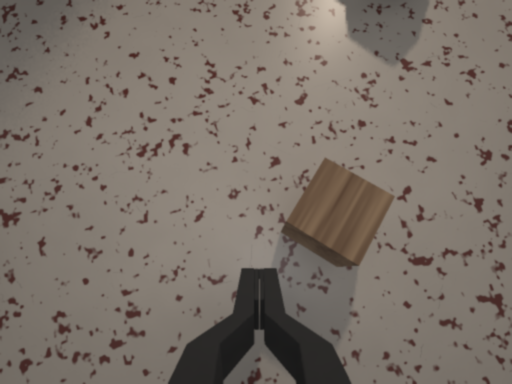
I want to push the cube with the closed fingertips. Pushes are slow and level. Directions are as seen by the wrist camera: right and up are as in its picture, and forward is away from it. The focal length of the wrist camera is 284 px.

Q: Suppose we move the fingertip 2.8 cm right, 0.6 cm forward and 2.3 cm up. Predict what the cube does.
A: It slides along with almost no turn.
